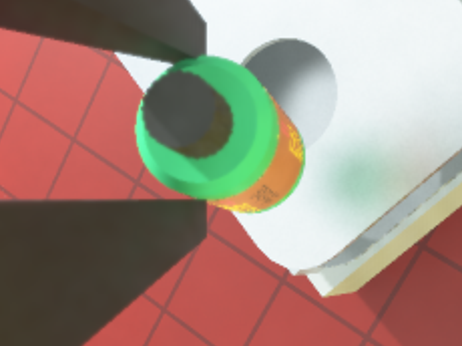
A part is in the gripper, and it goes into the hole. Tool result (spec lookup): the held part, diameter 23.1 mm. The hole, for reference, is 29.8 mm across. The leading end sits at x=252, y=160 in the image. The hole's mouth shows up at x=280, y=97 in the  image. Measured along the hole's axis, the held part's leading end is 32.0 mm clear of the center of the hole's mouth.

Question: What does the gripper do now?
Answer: Tilt the part's tail end 6.6 degrees toward the bottom of the picture and 12.4 degrees to the far side, pivoting on its leading end. Move the part 15.4 mm toward the top of the picture and 13.1 mm to the far side. Then guide it straight in.
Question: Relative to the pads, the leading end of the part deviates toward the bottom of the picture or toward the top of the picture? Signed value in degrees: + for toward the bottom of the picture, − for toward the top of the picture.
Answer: 5.4
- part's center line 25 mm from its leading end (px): x=225, y=141
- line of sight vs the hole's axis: 25.2 degrees
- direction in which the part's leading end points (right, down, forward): [0.26, 0.02, 0.97]
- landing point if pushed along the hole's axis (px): x=307, y=171
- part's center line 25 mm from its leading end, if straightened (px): x=195, y=148
